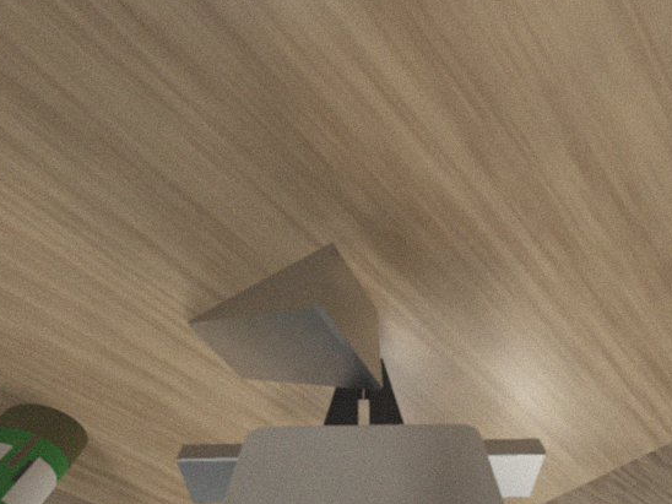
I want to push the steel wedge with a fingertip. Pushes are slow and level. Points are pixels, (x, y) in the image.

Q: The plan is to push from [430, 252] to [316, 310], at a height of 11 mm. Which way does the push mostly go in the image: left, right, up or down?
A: left

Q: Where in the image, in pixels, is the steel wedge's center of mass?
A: [298, 325]

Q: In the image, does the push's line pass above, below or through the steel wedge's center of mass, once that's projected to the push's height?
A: Through it

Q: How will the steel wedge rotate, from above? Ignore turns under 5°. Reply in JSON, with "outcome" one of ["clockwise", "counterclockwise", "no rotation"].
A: {"outcome": "no rotation"}
